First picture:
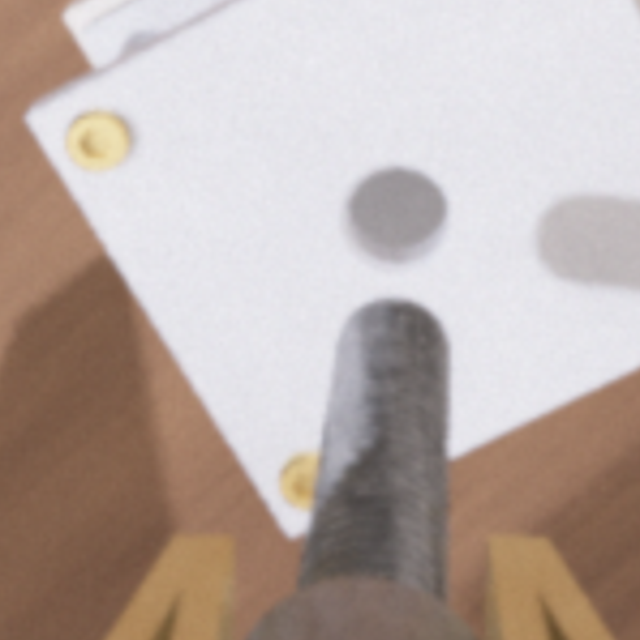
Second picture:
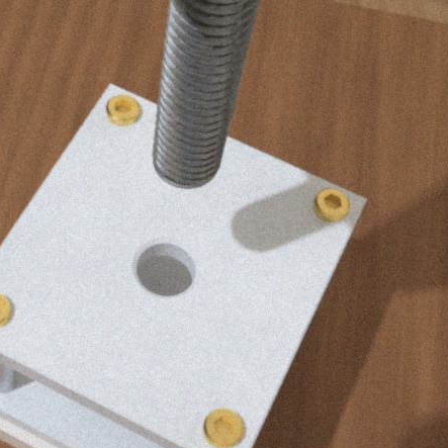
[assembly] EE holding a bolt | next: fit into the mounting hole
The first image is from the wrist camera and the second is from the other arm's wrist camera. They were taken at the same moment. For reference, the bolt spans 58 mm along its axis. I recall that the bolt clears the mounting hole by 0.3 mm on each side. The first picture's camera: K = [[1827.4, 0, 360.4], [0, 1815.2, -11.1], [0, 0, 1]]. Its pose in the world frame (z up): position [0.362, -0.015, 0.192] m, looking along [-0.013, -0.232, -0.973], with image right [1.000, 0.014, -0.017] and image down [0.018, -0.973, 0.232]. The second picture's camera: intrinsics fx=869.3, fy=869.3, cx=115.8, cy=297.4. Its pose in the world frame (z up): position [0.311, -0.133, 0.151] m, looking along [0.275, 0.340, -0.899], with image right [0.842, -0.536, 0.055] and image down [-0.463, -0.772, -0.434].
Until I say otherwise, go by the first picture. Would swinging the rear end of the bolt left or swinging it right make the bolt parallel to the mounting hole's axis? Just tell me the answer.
Right

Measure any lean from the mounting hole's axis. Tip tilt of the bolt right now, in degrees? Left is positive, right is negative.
-2°

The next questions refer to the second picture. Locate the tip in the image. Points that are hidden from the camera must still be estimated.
[185, 161]

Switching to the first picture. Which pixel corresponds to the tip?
[394, 347]

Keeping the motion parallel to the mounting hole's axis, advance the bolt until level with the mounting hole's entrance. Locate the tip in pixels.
[393, 214]

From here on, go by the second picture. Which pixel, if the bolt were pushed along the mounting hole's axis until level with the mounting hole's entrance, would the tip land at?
[162, 266]

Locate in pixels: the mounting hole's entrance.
[166, 267]

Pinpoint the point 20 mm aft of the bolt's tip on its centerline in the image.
[201, 69]

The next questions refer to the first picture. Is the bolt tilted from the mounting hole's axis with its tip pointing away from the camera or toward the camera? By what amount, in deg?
0 degrees

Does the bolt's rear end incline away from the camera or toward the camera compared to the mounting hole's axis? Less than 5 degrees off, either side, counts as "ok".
ok

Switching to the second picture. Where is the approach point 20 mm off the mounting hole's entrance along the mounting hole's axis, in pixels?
[180, 207]

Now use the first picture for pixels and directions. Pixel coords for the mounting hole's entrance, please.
[398, 218]

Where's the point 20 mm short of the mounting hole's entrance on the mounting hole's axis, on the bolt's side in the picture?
[399, 295]

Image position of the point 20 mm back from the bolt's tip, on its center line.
[384, 460]
